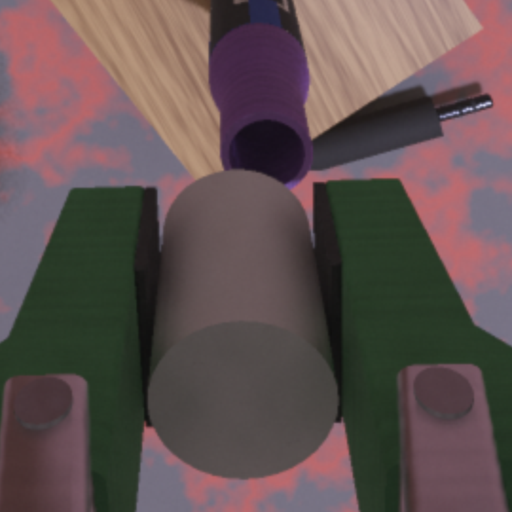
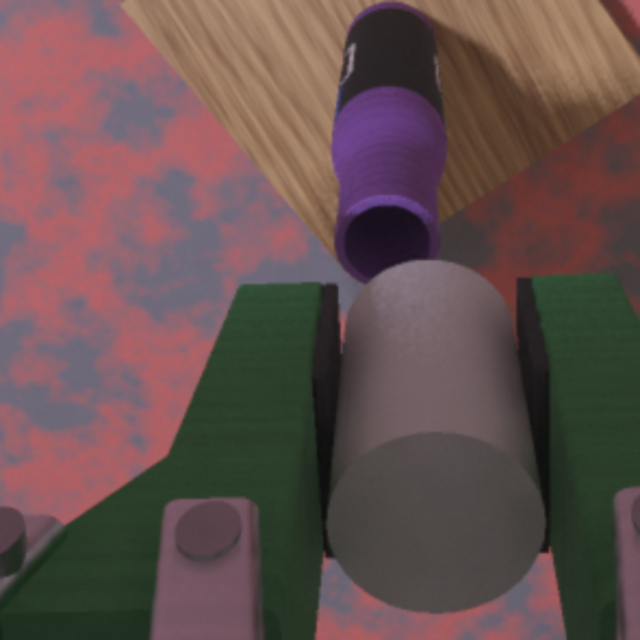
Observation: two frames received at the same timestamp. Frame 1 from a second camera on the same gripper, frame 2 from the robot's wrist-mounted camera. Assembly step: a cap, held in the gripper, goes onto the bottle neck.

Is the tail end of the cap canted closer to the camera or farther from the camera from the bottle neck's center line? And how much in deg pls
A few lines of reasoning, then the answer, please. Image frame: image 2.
If it were straight, the cap would be seen about 37° from end-on
It's seen about 36° from end-on
Its tail end leans 37 - 36 = 1° closer to the camera, so its leading end points farther from the camera
So: Closer, 1 degree
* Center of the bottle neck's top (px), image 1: (266, 154)
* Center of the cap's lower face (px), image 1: (236, 234)
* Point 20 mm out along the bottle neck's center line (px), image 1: (275, 240)
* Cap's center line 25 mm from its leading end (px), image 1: (242, 397)
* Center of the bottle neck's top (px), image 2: (387, 243)
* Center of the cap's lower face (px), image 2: (428, 333)
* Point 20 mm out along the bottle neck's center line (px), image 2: (385, 348)
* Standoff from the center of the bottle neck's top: 18.1 mm
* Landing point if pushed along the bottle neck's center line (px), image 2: (424, 240)
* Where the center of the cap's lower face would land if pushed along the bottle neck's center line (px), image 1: (234, 157)
